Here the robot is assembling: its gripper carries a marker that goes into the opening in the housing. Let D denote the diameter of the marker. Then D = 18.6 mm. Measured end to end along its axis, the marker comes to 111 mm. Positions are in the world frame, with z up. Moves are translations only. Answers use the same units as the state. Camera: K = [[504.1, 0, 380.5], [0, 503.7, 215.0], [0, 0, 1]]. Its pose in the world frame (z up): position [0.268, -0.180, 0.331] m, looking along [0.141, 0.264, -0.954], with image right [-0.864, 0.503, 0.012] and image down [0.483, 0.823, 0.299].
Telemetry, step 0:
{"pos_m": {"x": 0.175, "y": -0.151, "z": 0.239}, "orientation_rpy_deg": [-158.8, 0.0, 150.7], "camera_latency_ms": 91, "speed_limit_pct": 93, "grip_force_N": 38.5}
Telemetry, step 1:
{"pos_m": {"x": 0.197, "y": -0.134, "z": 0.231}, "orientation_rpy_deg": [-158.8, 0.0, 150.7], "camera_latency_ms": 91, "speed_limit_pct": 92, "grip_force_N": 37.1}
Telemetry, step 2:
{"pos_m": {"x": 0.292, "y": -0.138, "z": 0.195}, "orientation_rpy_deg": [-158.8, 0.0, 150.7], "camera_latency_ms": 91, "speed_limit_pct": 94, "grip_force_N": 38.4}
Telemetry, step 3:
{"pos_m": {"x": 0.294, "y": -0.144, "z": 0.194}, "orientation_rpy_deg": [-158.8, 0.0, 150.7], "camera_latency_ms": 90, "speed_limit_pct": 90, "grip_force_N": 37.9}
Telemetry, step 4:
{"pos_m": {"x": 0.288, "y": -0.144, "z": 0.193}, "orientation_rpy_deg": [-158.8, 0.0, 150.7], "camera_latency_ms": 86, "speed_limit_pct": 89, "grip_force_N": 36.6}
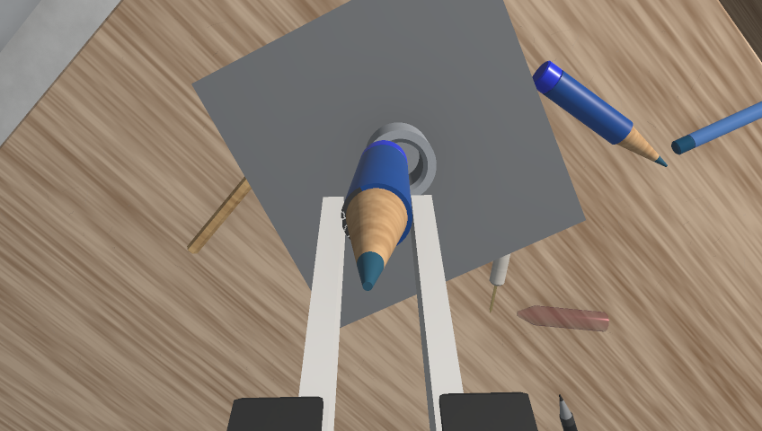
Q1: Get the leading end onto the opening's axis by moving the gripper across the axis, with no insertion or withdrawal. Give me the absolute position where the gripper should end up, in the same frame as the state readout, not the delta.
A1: {"x": 0.284, "y": -0.137, "z": 0.193}
